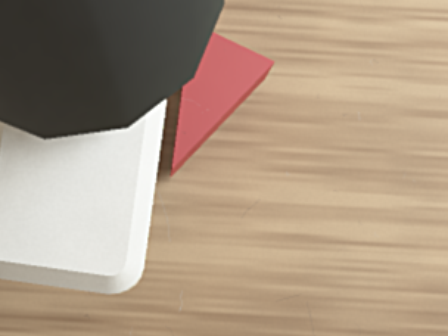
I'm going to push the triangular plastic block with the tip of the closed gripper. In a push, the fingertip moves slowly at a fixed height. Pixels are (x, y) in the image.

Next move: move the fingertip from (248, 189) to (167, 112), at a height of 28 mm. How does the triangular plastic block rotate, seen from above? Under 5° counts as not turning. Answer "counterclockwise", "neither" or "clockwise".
clockwise
